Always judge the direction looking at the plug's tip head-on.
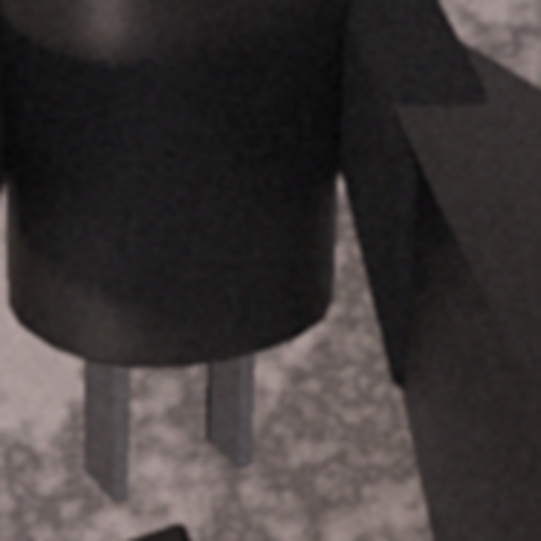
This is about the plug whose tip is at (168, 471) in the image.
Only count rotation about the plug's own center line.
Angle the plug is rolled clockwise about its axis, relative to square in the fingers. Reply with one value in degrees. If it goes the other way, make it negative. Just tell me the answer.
+28

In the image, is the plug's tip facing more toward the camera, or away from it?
Away
